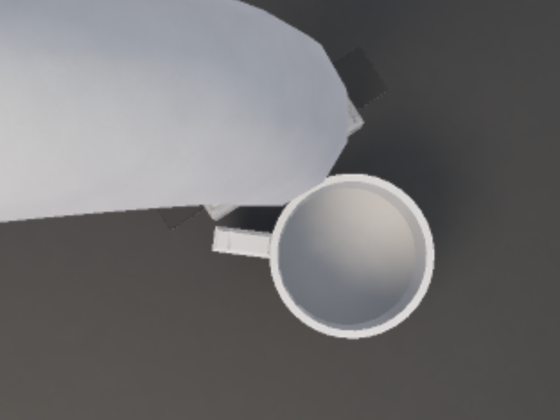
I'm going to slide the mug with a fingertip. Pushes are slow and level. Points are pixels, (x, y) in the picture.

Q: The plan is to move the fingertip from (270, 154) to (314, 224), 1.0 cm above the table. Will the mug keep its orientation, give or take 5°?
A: Yes.
